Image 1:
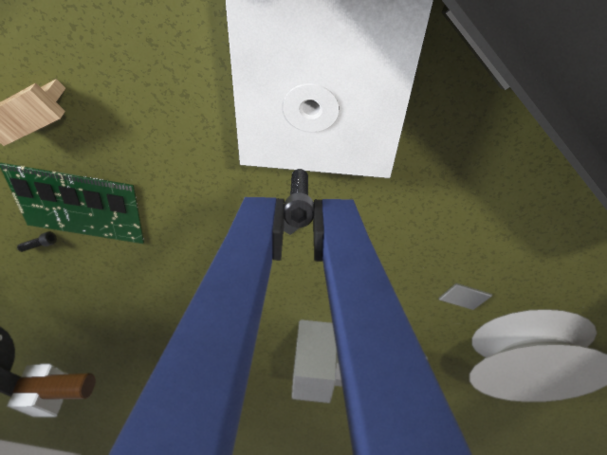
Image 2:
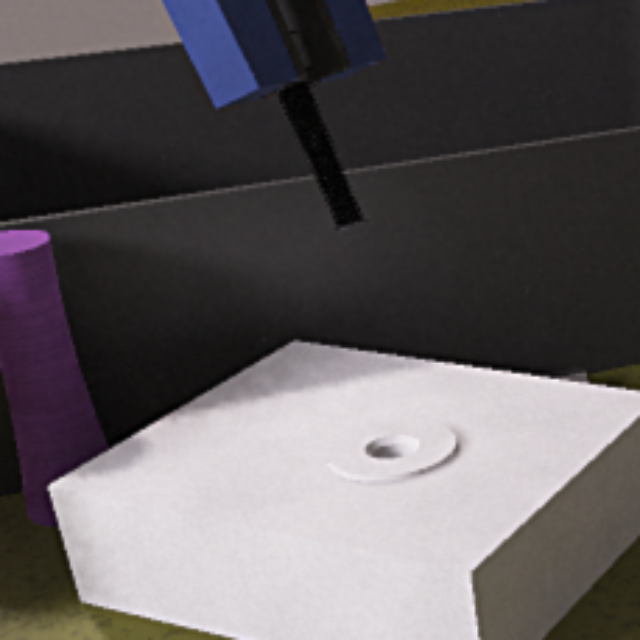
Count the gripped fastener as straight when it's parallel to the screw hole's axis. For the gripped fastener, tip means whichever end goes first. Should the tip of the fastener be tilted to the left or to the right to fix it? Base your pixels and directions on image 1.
The tip should be tilted to the right.
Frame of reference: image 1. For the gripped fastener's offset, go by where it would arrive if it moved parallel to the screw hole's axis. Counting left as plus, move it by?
-0.7 mm
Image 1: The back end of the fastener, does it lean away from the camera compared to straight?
No
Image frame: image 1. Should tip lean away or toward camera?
toward
